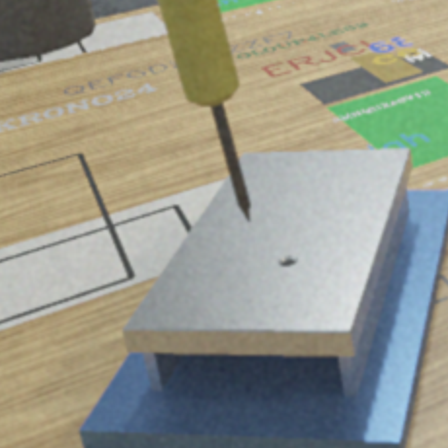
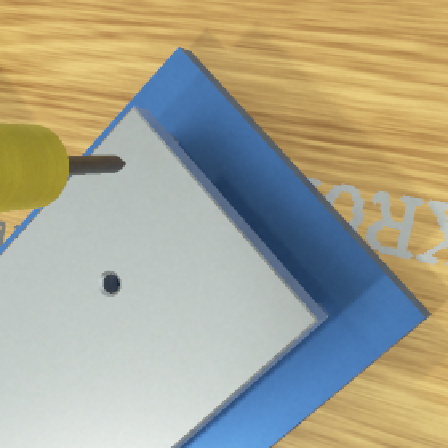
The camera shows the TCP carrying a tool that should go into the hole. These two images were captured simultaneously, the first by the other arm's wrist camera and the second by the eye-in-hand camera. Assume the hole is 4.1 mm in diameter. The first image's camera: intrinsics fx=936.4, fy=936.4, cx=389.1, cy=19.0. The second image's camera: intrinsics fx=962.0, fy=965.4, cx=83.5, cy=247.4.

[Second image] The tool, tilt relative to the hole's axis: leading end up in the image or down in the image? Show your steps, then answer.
Leading end at x=125, y=163
30 mm back along its center line: x=40, y=166
If it were straight, that would be at x=28, y=154
The difference has a component of 13.0 px down in the image
At about 6.9 px/mm, that's 13.0 / 6.9 = 1.9 mm
Its back end leans asin(1.9 / 30) = 4° that way, so its leading end points up in the image
Answer: up
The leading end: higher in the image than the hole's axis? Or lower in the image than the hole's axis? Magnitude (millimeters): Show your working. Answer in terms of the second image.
Leading end at x=125, y=163, hole at x=109, y=284
Gap along the axis ≈ 29.8 mm
Pushed straight in, it lands at x=194, y=170
Its miss has a component of 111.0 px up in the image
Scale that way ≈ 4.89 px/mm
Offset = 111.0 / 4.89 = 22.7 mm
Answer: 22.7 mm higher
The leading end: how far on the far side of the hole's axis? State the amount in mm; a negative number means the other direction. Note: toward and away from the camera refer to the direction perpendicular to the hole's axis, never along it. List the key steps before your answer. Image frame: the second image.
The second image: leading end at x=125, y=163, hole at x=109, y=284
The first image: leading end at x=249, y=221, hole at x=288, y=261
Let g be the gap along the axis, d the offset away from the second image's camera, and s the offset downward in the second image
s ≈ -22.7 mm
In the second image it looks -5.3 mm out along the axis: 0.49 g + 0.87 d + 0.1 s = -5.3
In the first image it looks 10.2 mm out along the axis: 0.85 g + 0.24 d + 0.46 s = 10.2
Solving: g = 30.0 mm, d = -20.4 mm
Answer: -20.4
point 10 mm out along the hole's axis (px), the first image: x=282, y=228
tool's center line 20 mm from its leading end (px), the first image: x=227, y=142
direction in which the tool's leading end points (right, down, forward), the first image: [0.20, 0.94, 0.29]
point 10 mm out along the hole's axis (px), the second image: x=85, y=287
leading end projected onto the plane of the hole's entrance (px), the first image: x=269, y=333
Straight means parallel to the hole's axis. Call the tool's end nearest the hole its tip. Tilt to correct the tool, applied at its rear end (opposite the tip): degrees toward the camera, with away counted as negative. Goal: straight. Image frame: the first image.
2°
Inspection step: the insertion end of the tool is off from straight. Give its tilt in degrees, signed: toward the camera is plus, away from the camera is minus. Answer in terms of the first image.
2°
